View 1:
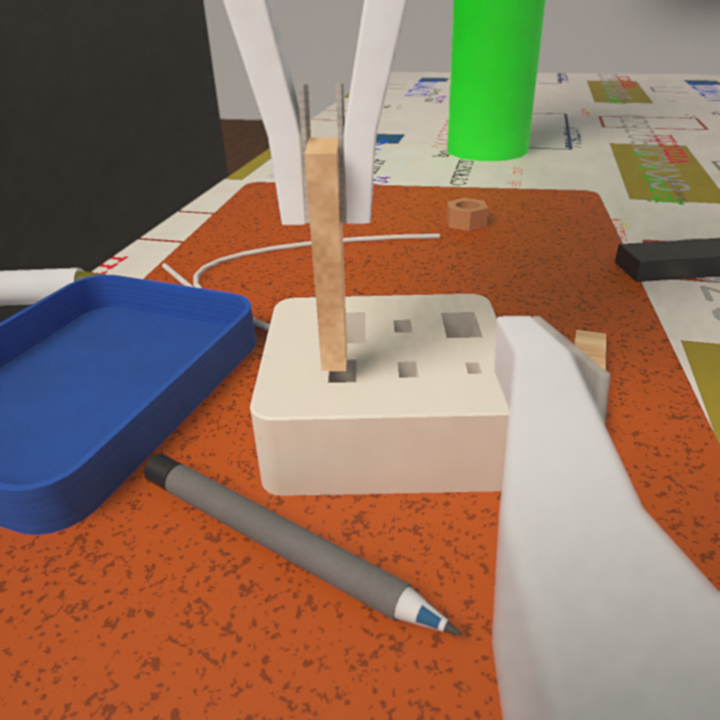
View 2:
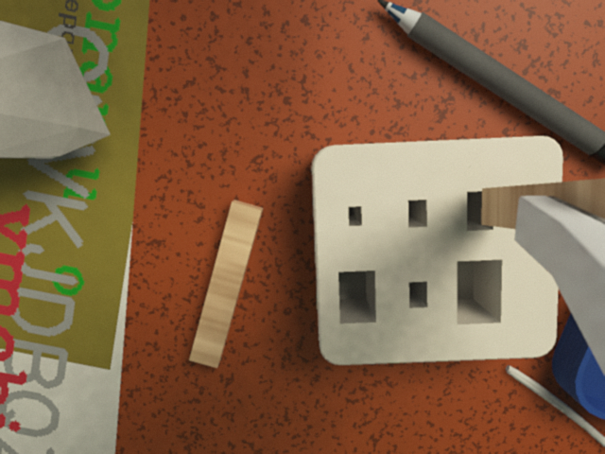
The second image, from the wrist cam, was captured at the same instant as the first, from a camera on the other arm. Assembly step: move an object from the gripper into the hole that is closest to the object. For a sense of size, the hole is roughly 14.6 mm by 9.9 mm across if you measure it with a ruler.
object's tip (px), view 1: (334, 359)
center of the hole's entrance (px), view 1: (342, 371)
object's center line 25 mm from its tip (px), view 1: (331, 297)
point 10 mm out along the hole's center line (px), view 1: (341, 346)
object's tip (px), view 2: (493, 206)
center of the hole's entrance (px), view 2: (480, 210)
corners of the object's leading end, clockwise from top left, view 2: (482, 188), (505, 187), (505, 224), (481, 224)
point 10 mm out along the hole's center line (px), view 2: (490, 214)
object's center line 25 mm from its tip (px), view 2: (524, 207)
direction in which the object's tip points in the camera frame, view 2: [0.02, -0.06, 1.00]
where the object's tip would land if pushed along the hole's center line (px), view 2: (486, 204)
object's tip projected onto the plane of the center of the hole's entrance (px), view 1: (335, 374)
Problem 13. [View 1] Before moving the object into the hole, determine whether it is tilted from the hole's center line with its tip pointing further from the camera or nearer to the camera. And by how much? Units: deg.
5° further
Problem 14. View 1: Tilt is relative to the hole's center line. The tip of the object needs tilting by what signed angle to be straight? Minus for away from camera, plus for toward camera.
+5°
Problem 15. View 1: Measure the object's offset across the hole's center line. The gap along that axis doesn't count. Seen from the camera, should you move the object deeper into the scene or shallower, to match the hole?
Deeper
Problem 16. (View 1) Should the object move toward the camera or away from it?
away
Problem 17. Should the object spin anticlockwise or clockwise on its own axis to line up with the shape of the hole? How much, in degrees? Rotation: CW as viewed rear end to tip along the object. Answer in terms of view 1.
2° anticlockwise
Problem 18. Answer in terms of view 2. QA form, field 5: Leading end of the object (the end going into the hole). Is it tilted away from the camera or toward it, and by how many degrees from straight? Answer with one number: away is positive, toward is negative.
2°
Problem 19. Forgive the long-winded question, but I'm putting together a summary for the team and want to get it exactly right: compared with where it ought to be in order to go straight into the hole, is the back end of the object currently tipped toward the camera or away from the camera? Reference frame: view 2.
Toward
